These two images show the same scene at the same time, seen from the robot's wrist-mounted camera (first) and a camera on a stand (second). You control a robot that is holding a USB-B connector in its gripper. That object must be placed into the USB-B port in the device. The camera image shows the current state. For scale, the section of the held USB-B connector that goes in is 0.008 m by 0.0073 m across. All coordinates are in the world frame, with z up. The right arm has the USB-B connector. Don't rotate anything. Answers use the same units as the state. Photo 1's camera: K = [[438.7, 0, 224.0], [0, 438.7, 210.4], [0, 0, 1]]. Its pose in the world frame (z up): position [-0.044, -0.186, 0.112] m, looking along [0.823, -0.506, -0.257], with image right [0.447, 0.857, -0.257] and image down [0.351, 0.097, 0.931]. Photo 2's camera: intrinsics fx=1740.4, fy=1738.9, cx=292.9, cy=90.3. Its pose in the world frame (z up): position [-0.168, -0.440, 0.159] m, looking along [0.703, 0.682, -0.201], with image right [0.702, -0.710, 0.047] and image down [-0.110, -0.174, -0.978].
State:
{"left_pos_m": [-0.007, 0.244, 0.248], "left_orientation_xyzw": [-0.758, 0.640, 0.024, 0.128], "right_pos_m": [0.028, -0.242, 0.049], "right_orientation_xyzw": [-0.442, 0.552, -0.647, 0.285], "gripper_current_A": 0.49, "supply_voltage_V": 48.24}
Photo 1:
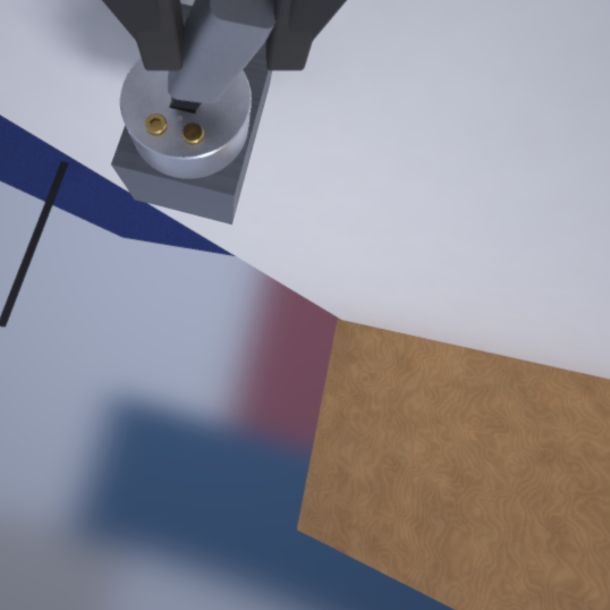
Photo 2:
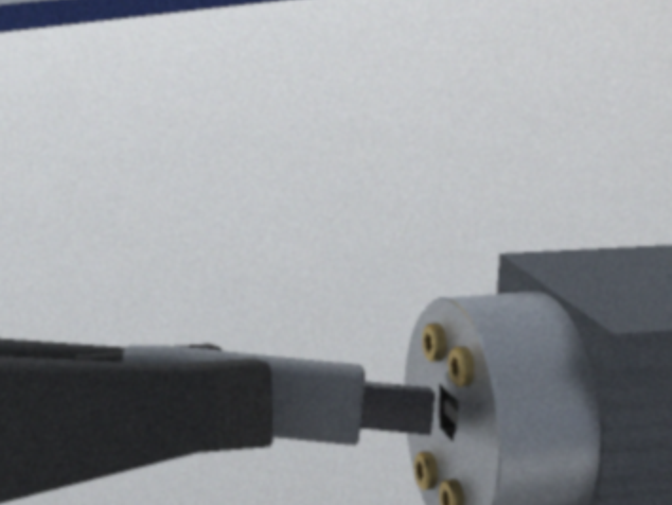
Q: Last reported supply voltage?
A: 48.24 V

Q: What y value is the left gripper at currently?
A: 0.244
